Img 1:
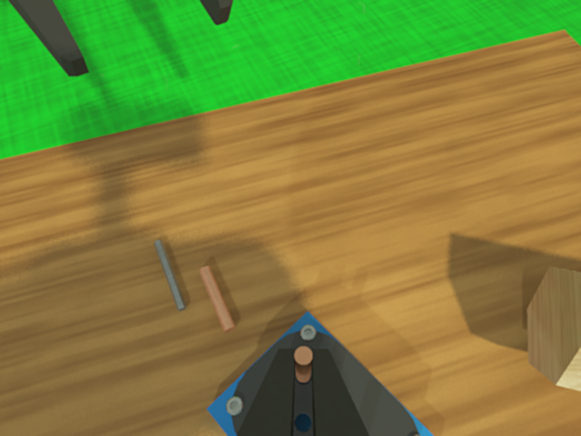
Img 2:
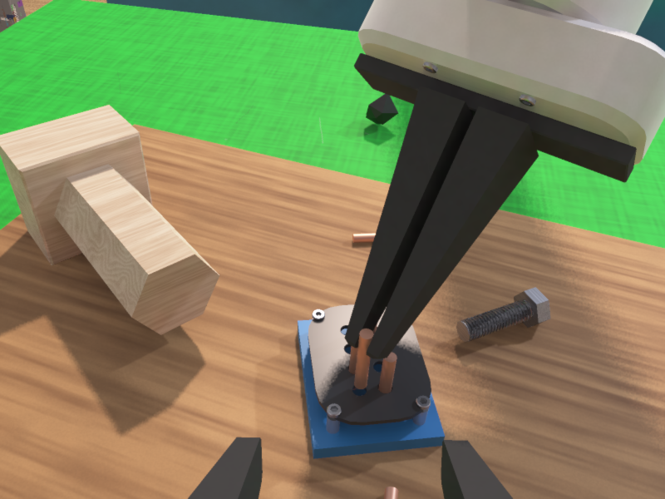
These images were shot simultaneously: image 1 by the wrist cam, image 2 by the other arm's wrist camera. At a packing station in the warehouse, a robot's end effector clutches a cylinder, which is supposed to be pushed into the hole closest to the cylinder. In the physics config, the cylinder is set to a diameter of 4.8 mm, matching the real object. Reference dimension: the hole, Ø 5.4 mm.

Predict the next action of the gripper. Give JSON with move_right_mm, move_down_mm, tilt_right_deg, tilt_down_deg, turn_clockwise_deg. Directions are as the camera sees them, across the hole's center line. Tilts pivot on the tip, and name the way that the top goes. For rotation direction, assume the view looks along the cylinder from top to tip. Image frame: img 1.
{"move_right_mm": 0.0, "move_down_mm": -0.3, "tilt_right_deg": 0, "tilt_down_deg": 0, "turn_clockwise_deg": 0}
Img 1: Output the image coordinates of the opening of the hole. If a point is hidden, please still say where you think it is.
(303, 375)
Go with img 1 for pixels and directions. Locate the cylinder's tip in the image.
(303, 374)
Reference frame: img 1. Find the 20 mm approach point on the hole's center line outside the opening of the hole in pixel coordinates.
(303, 363)
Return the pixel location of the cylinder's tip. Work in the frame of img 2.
(360, 384)
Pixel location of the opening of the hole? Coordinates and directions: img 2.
(359, 389)
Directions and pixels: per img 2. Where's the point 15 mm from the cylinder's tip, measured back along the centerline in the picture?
(363, 358)
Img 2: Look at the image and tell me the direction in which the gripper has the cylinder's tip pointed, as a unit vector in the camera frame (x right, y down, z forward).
[-0.04, 0.75, 0.66]
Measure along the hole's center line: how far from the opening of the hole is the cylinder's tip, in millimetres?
3.1 mm
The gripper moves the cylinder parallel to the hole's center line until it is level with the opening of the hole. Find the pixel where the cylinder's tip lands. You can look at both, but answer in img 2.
(359, 389)
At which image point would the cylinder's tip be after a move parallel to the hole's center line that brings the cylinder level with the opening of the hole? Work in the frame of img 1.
(303, 376)
